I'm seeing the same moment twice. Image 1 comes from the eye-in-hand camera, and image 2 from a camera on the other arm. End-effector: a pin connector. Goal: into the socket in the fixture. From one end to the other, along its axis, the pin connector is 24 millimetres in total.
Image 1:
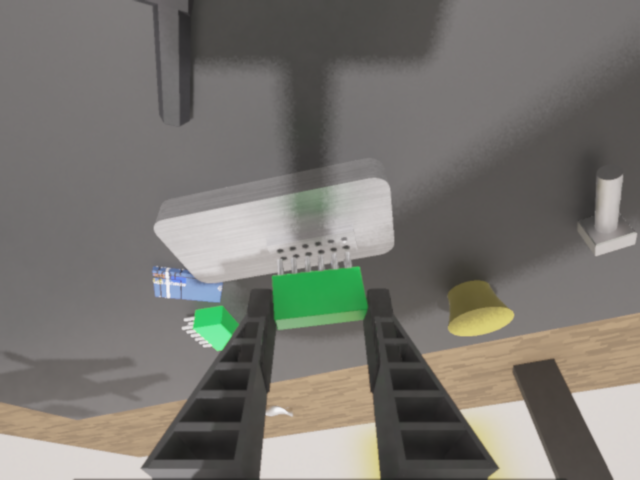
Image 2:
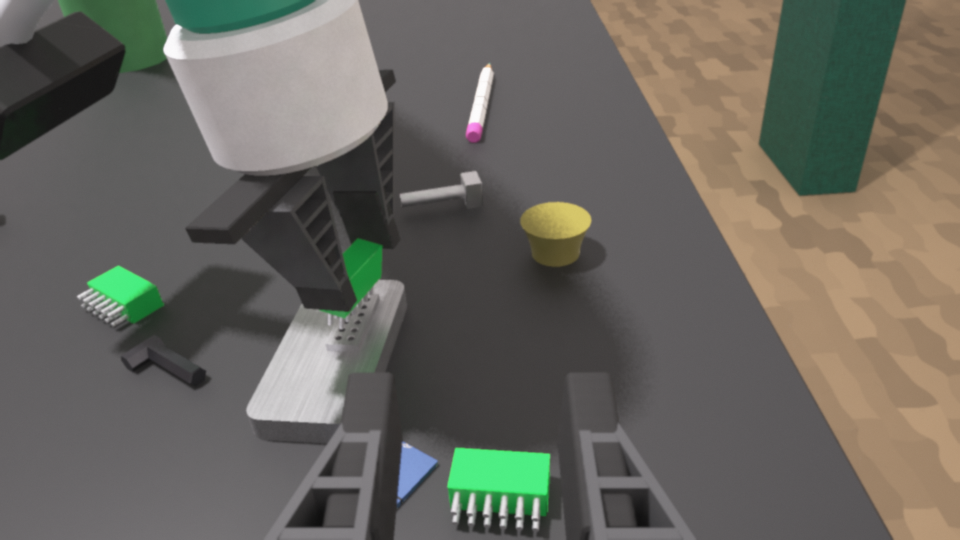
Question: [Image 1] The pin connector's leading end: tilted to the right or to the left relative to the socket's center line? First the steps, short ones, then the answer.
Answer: Leading end at (313, 259)
20 mm back along its center line: (320, 309)
If it were straight, that would be at (316, 306)
The difference has a component of 3.8 px to the right
At about 2.86 px/mm, that's 3.8 / 2.86 = 1.3 mm
Its tail end leans asin(1.3 / 20) = 4° that way, so its leading end points to the left
=> Left

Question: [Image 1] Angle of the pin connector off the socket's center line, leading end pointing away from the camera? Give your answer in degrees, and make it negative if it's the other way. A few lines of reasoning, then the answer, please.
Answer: If it were straight, the pin connector would be seen about 53° from end-on
It's seen about 62° from end-on
Its tail end leans 62 - 53 = 9° further from the camera, so its leading end points nearer to the camera
=> -9

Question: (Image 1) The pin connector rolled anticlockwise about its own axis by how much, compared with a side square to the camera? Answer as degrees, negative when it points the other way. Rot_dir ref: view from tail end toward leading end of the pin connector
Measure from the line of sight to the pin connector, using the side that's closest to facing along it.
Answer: -4

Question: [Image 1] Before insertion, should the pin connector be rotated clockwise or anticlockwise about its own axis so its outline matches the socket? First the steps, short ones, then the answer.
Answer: Across its leading end, its midline runs from (280, 263) to (346, 256)
Matched to the socket, that would run from (281, 266) to (346, 253)
So it's rolled about 12° clockwise
=> Anticlockwise
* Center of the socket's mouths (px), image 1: (313, 249)
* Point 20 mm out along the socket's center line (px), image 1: (315, 293)
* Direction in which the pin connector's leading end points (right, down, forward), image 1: [-0.13, -0.85, 0.51]
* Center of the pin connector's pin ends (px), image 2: (351, 308)
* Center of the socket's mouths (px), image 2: (353, 317)
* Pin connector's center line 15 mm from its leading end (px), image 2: (351, 278)
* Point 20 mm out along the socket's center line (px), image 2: (345, 278)
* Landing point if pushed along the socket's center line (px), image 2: (353, 318)
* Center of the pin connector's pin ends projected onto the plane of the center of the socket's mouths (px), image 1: (313, 249)

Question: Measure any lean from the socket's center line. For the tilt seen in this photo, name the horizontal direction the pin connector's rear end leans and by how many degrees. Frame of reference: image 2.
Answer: Right, 10°

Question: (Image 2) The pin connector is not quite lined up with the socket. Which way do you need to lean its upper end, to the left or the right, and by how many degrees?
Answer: To the left, 10°
